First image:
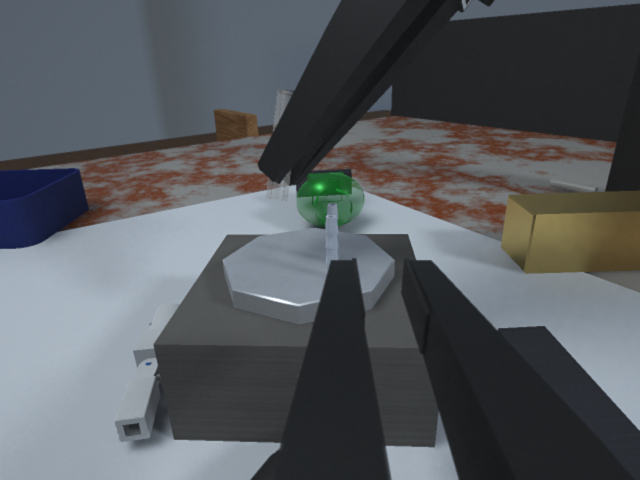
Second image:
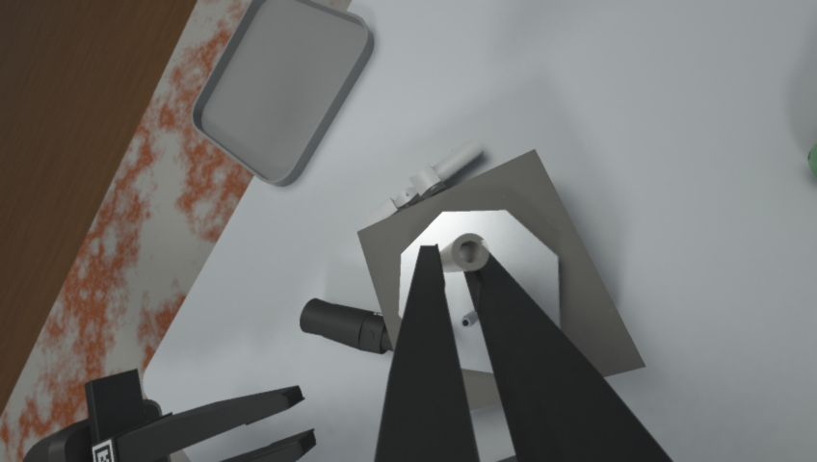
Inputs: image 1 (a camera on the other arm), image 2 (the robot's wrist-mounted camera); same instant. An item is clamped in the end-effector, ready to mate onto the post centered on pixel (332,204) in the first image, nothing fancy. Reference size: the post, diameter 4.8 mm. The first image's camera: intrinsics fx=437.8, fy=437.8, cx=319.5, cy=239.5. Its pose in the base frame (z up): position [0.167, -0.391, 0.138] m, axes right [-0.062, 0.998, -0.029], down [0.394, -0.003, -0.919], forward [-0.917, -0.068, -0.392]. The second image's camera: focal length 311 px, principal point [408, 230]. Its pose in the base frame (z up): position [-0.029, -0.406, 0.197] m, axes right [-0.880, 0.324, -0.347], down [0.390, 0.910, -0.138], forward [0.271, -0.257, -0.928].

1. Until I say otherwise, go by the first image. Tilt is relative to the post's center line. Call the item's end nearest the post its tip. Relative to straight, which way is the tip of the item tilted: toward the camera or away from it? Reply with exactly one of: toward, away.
toward
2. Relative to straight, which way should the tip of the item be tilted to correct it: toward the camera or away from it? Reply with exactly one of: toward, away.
away
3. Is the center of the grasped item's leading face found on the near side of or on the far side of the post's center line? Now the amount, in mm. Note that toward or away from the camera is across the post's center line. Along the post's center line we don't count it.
4.7 mm to the far side
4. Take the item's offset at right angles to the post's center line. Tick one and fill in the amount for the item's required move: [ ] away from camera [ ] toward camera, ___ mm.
Toward camera, 4.7 mm
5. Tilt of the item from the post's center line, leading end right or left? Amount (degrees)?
9° left
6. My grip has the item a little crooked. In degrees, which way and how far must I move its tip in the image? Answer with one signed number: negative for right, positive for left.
-9°
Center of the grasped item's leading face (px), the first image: [276, 199]
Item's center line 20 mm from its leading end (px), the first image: [281, 151]
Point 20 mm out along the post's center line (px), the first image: [331, 156]
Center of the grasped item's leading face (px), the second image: [447, 260]
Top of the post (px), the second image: [465, 323]
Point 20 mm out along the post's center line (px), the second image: [453, 332]
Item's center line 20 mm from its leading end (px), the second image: [455, 257]
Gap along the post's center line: 1.6 mm
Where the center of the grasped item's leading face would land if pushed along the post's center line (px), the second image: [448, 261]
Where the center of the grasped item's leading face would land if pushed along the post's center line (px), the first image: [276, 203]
